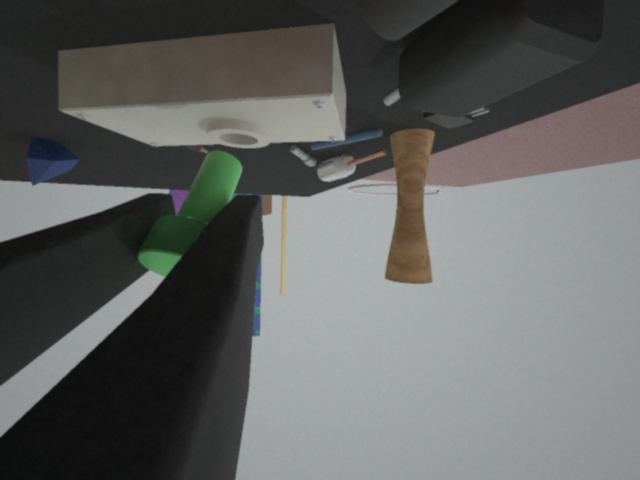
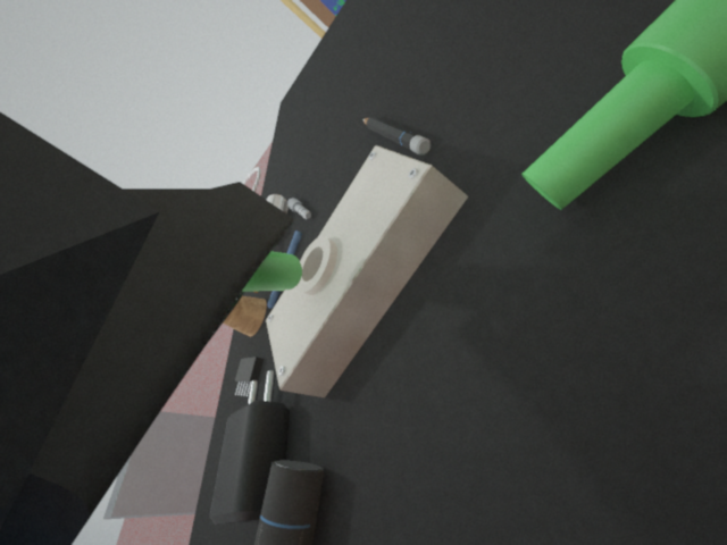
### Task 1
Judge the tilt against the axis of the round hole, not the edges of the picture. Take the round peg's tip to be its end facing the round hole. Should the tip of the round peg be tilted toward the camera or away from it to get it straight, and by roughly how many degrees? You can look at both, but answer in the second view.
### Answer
Toward the camera, 33°

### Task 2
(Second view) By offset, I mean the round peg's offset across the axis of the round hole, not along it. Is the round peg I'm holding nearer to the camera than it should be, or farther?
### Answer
It's nearer than it should be.

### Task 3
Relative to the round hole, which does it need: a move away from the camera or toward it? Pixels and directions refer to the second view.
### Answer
away

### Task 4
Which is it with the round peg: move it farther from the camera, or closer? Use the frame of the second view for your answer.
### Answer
Move it farther from the camera, 15 mm.

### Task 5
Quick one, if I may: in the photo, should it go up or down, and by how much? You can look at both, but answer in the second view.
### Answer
Up, 7 mm

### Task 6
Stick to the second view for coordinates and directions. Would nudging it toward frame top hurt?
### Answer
No

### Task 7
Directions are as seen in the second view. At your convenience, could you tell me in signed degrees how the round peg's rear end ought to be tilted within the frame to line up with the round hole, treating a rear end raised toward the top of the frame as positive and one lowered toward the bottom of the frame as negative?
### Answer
+11°
